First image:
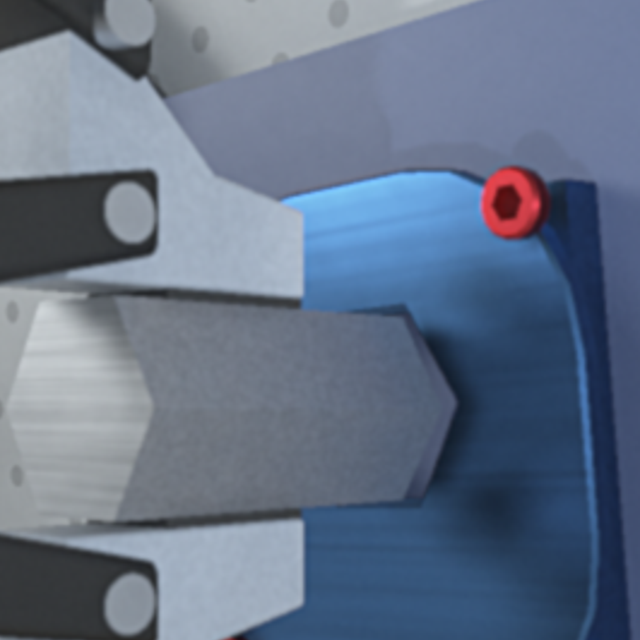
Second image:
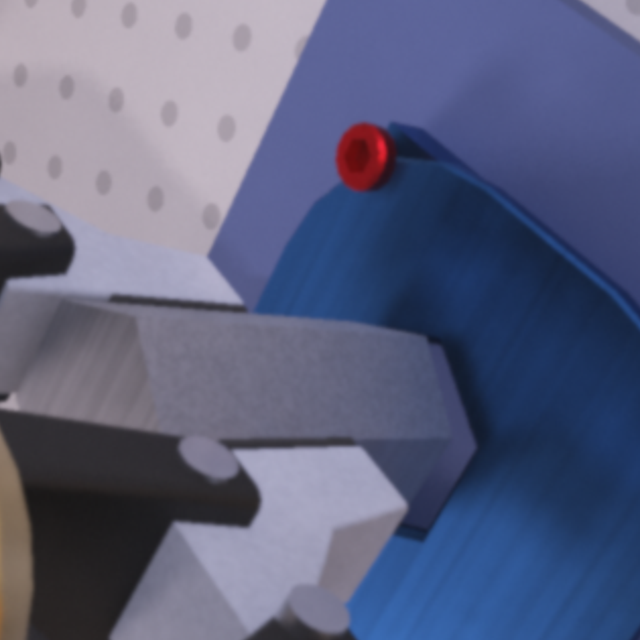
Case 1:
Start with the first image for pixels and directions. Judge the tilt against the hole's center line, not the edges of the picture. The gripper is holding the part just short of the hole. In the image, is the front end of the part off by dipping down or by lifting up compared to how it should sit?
down
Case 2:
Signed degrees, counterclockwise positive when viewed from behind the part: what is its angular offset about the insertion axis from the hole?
-3
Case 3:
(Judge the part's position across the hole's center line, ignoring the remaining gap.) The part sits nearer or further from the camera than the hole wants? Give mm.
Nearer, 2 mm.
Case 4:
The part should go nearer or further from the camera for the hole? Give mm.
Further, 2 mm.
